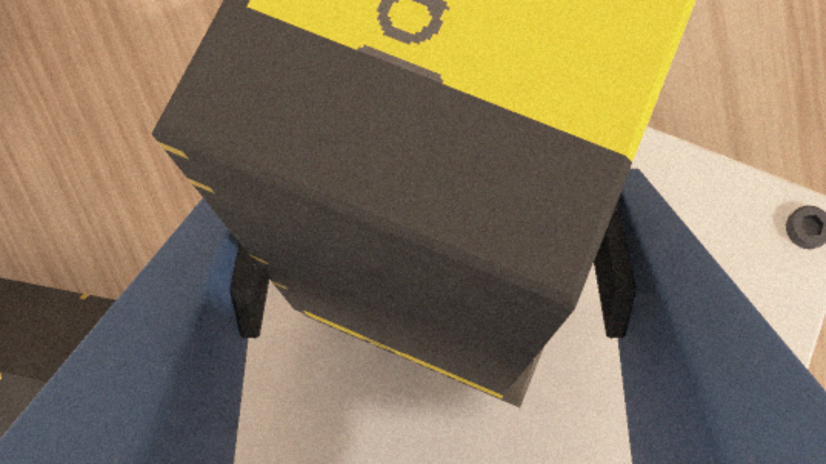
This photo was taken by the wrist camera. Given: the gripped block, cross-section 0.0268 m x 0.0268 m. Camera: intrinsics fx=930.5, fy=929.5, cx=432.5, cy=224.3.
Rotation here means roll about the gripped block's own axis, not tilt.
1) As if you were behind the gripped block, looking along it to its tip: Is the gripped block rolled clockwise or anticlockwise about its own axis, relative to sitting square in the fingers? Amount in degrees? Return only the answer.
23.1° clockwise
